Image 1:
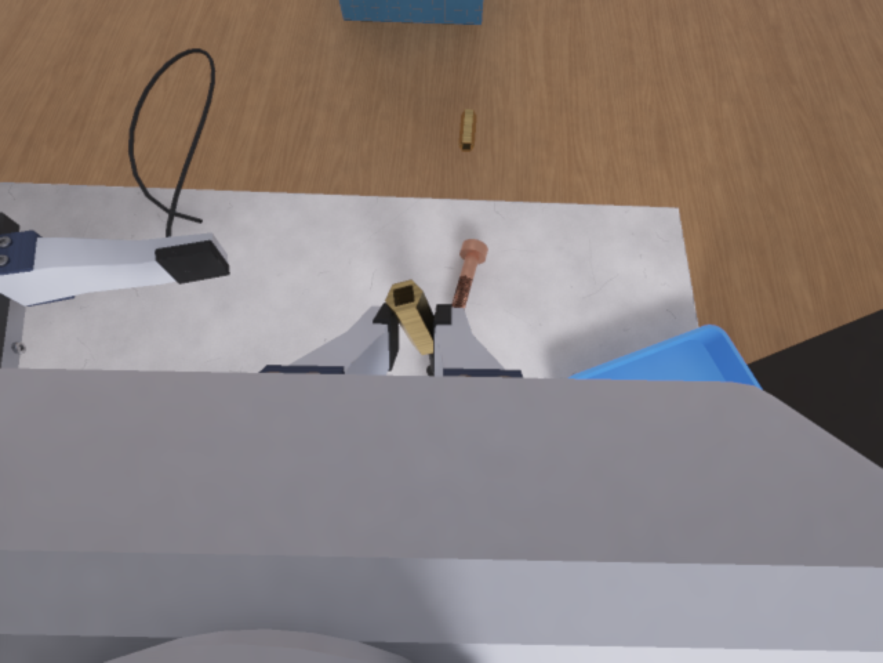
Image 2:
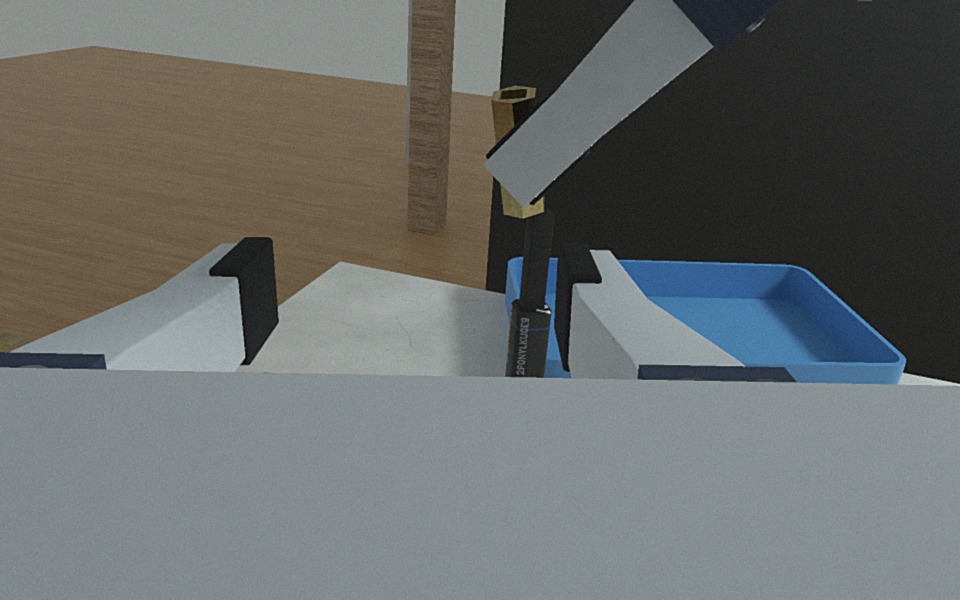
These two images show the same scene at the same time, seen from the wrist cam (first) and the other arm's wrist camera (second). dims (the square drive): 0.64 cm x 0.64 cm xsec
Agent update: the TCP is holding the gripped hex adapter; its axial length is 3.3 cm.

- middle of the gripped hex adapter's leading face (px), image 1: [428, 341]
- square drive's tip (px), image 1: [438, 352]
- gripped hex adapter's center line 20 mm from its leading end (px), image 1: [414, 315]
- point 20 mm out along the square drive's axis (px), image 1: [436, 334]
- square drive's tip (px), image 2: [540, 211]
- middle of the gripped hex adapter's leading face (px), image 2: [524, 208]
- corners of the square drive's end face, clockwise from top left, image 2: [527, 207], [548, 207], [554, 214], [533, 215]
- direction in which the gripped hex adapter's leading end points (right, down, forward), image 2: [0.12, 0.82, 0.56]
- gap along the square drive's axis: 1.5 mm
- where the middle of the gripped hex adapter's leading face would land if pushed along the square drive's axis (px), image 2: [524, 213]
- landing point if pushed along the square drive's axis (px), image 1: [428, 342]

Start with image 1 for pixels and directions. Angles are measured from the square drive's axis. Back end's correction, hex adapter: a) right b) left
a

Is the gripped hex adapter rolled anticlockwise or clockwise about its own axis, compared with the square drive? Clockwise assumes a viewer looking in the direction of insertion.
clockwise

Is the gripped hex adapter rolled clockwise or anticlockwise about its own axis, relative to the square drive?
clockwise

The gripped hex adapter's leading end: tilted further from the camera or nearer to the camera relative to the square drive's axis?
nearer

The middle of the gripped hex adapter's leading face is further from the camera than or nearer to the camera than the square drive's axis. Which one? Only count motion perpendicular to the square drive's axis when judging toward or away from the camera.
further

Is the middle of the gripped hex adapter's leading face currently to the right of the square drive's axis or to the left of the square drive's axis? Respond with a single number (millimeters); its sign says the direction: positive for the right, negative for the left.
-3.4

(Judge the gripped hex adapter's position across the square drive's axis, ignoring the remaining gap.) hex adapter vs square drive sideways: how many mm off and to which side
3.4 mm, left

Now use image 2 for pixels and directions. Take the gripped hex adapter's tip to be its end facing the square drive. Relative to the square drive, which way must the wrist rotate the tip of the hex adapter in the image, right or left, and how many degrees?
Left, 9 degrees

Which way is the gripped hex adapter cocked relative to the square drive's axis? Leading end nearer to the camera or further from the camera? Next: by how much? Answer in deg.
further, 10°
